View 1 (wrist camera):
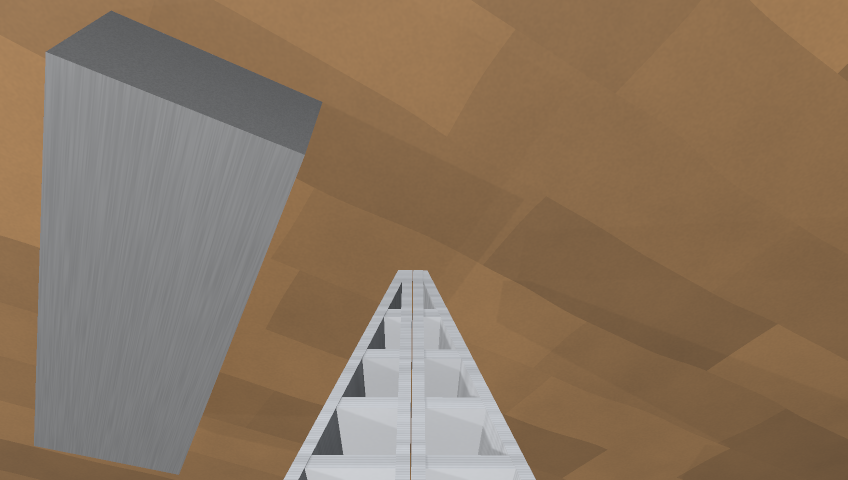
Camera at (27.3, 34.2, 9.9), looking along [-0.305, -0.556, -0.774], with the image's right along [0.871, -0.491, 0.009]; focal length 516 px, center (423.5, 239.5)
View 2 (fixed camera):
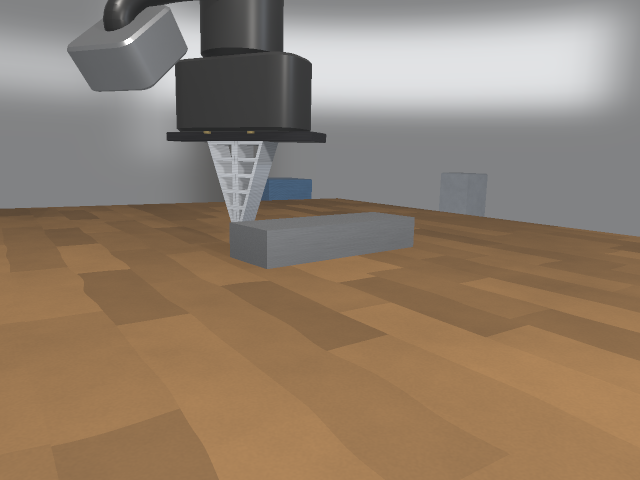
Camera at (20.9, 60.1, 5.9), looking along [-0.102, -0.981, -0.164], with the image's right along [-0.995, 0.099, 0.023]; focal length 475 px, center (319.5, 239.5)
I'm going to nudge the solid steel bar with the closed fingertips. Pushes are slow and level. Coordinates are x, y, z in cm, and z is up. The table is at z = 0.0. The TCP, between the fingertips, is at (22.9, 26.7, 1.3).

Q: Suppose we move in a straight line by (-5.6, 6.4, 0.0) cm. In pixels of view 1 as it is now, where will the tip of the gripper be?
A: (12, 199)

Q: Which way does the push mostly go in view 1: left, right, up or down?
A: left

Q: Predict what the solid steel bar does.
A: It slides, and turns counterclockwise by about 45° (seen from above).
